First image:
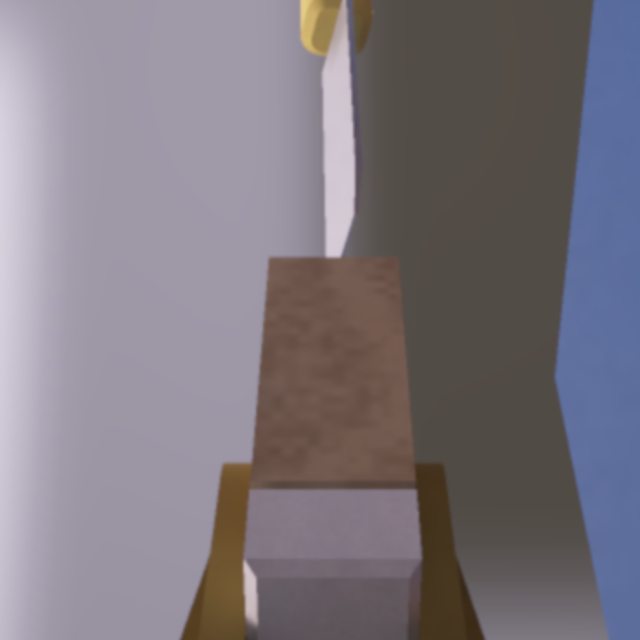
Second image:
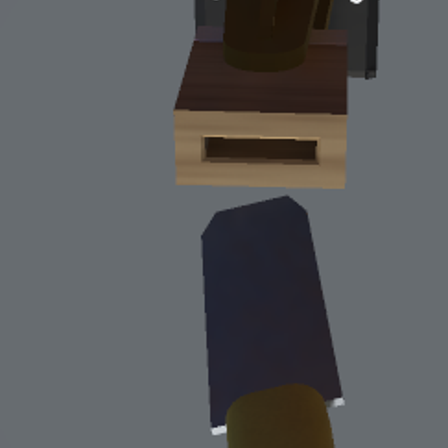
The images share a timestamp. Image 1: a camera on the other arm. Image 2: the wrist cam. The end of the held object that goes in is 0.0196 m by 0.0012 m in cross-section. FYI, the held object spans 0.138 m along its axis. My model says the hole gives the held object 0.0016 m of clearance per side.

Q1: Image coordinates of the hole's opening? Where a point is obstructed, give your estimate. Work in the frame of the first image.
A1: [333, 365]
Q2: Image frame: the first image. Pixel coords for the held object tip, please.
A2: [345, 247]
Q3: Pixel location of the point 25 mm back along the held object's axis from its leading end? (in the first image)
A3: [341, 151]
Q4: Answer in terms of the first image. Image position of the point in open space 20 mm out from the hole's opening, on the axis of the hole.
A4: [333, 278]
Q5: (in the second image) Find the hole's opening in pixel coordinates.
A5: [260, 150]
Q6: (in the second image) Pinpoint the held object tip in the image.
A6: [252, 205]
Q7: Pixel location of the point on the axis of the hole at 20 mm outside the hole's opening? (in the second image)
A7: [254, 194]
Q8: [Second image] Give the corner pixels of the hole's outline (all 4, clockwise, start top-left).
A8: [204, 138], [316, 141], [316, 161], [204, 158]
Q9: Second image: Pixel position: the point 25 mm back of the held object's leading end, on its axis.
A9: [260, 275]
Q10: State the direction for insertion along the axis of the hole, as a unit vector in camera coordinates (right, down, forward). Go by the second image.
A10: [0.00, -0.47, 0.88]
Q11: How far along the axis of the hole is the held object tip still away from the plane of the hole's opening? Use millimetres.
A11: 28.0 mm
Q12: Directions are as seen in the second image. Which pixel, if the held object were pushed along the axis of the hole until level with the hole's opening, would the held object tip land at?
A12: [261, 142]
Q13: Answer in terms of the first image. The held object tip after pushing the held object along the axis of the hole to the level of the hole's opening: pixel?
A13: [346, 364]
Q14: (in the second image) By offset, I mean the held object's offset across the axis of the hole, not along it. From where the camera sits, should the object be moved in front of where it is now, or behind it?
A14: behind
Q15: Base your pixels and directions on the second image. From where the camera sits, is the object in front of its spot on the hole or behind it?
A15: in front
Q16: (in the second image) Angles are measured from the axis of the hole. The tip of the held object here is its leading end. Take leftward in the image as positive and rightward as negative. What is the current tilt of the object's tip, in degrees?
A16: 7°
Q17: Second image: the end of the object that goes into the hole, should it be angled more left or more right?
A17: right
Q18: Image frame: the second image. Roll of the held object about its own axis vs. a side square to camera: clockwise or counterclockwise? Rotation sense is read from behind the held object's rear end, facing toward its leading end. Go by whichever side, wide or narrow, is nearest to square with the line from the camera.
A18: counterclockwise
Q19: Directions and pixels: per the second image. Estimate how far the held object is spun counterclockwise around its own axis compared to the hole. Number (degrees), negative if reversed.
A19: +13
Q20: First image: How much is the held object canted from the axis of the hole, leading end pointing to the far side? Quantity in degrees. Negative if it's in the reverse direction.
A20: +7
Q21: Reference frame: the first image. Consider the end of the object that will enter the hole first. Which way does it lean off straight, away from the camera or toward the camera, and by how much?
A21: Away from the camera, 7°
